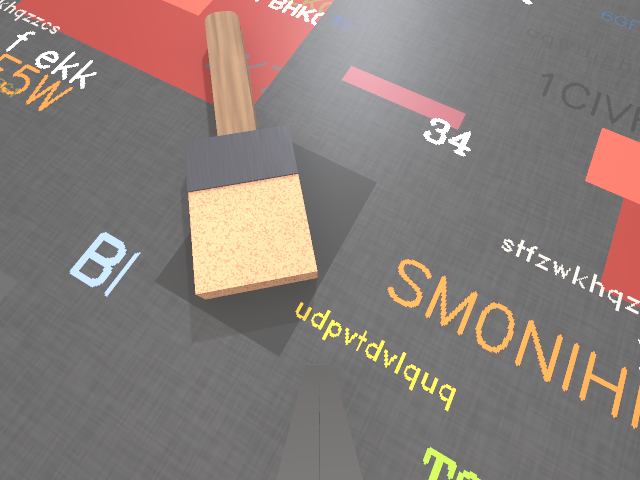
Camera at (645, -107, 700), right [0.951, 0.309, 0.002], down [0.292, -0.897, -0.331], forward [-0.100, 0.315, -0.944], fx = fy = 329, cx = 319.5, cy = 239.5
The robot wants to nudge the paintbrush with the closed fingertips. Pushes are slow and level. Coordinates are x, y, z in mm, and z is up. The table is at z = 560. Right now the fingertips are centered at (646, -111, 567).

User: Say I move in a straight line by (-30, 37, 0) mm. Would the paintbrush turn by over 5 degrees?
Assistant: No.
